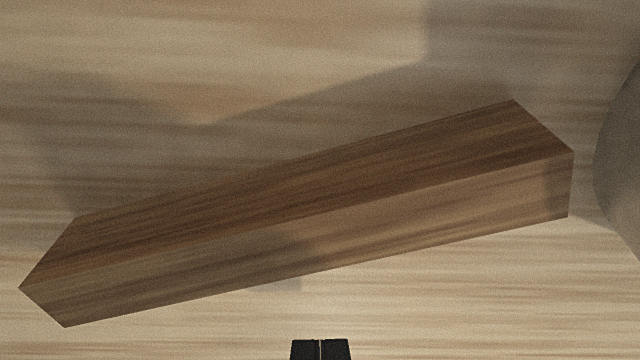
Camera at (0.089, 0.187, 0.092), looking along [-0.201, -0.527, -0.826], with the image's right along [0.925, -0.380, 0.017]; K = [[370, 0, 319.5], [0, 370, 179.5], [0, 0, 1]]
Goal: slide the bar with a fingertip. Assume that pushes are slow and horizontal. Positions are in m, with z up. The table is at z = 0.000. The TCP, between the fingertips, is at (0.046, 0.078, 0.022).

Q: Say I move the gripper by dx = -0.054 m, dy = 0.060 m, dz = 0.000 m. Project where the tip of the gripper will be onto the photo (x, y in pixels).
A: (56, 280)

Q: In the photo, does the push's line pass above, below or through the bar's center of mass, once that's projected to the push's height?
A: Below it

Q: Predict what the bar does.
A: It slides, and turns clockwise by about 10° (seen from above).
